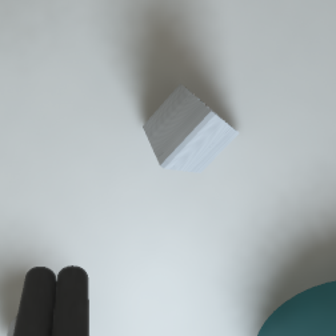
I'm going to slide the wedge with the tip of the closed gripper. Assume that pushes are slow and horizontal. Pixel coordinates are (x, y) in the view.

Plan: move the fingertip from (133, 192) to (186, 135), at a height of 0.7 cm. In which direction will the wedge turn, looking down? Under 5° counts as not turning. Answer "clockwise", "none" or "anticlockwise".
anticlockwise
